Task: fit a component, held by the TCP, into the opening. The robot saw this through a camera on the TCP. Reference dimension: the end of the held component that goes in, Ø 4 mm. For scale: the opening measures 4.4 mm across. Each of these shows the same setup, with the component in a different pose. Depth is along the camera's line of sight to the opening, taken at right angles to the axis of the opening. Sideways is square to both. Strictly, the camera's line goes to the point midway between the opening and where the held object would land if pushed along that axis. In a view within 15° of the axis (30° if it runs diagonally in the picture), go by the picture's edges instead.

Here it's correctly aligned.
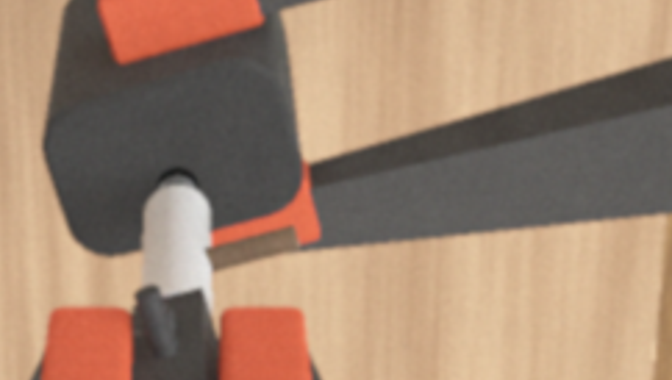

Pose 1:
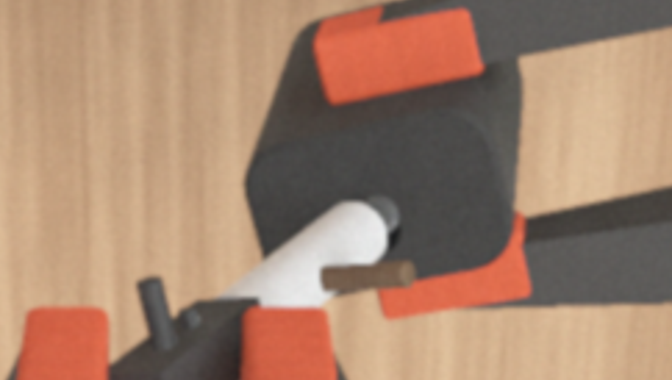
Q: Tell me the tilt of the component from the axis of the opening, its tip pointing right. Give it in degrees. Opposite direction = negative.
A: 21
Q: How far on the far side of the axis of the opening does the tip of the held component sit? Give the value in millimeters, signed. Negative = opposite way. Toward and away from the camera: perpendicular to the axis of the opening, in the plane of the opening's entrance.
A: -3.2
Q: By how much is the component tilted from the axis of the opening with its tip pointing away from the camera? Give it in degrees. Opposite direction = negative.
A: -3

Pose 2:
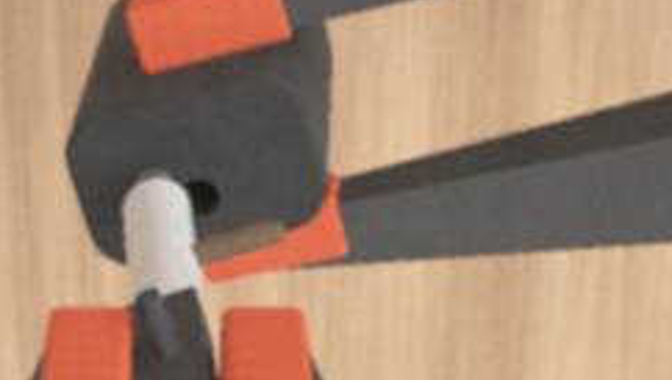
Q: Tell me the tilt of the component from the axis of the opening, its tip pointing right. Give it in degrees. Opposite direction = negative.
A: -8
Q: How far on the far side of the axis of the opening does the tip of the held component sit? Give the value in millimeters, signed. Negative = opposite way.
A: -1.1
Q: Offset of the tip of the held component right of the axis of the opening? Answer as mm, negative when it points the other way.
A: -5.0

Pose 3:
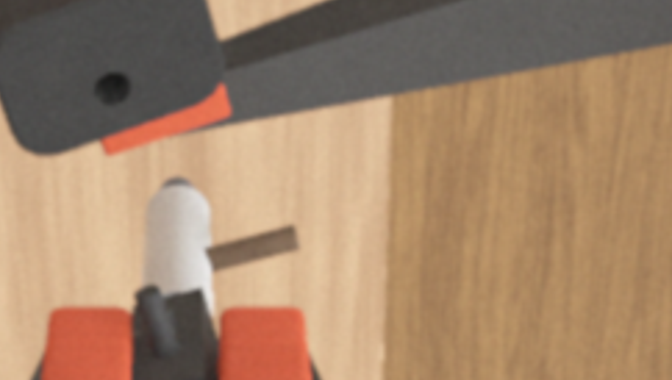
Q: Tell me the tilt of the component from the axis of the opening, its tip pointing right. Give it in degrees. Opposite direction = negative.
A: 8
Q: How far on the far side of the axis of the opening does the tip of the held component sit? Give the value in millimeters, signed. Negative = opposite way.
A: -0.6
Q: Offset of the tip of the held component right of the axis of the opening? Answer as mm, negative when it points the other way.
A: 2.9
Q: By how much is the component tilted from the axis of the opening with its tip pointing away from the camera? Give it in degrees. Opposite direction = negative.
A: 12

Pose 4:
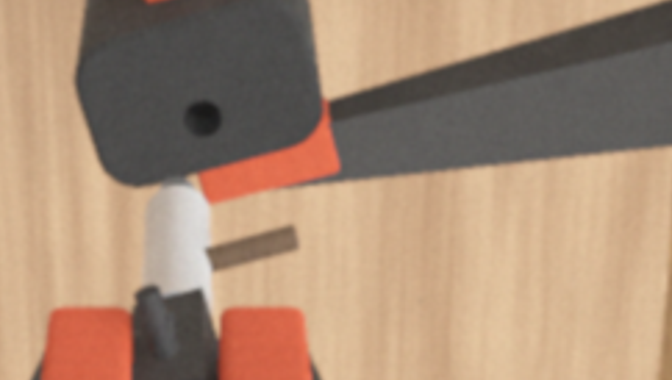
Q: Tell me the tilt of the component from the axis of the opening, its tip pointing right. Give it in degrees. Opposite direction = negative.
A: 0
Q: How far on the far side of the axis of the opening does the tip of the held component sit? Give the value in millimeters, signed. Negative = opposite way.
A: 1.8
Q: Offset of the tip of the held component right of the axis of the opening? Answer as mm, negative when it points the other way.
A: -2.7
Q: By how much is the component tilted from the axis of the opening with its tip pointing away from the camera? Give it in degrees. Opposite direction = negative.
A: 0

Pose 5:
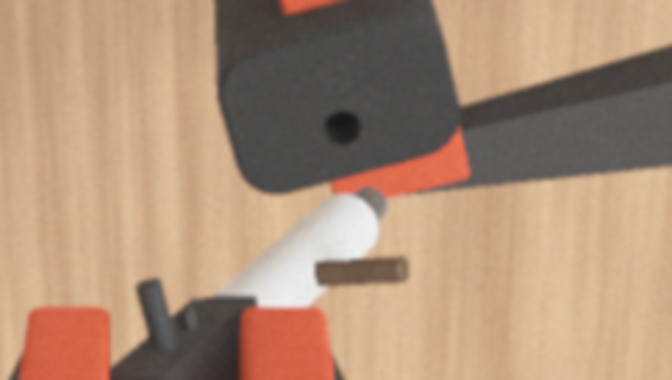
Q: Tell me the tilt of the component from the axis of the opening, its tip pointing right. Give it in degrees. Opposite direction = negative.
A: 28
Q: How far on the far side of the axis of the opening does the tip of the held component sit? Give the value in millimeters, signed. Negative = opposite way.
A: -2.9
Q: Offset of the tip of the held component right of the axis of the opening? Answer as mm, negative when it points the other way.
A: 1.6

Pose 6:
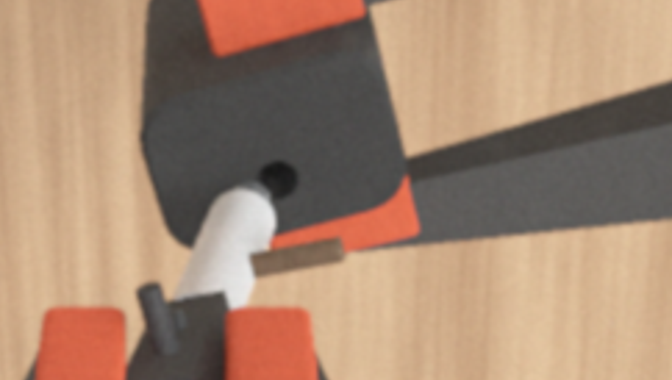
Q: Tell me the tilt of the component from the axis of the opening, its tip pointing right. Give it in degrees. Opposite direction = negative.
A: 10
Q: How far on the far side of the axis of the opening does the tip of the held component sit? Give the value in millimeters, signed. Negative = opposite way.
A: 1.5
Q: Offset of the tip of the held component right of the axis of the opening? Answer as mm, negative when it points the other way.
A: -2.9
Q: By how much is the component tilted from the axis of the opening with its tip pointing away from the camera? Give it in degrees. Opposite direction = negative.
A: 2

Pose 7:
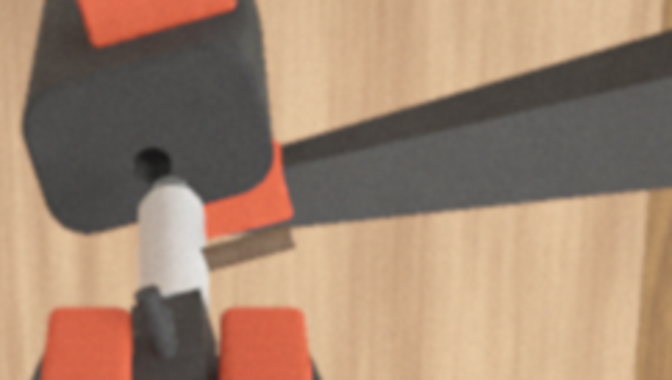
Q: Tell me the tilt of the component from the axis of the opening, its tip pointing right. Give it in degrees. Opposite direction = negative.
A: -1
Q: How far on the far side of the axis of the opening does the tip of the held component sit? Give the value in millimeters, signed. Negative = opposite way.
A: -0.7
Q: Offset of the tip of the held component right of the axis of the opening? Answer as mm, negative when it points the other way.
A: 2.0
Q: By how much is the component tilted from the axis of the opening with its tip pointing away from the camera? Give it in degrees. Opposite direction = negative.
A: 0
